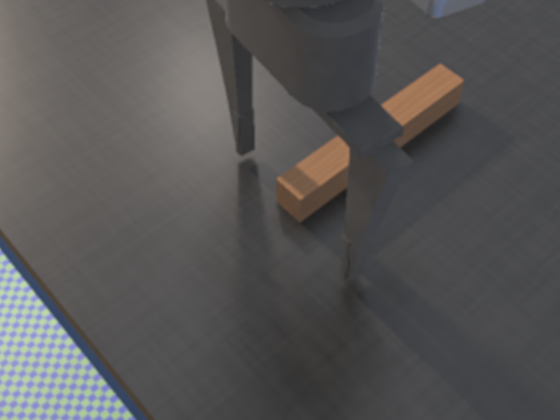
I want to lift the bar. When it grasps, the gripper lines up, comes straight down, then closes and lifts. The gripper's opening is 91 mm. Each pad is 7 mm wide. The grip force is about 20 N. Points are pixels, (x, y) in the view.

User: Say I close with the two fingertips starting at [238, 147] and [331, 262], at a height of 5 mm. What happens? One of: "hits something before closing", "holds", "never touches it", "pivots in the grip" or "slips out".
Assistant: holds
